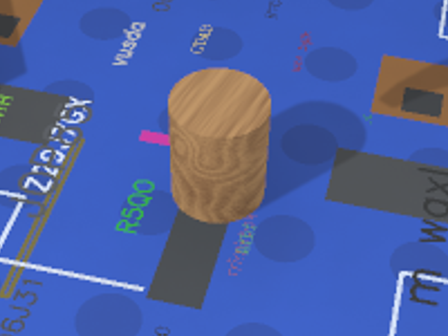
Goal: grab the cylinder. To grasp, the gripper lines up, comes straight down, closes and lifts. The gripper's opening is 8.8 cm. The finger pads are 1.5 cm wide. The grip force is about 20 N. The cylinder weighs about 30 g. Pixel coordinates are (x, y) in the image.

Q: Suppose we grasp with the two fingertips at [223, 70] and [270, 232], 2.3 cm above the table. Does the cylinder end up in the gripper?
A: Yes.
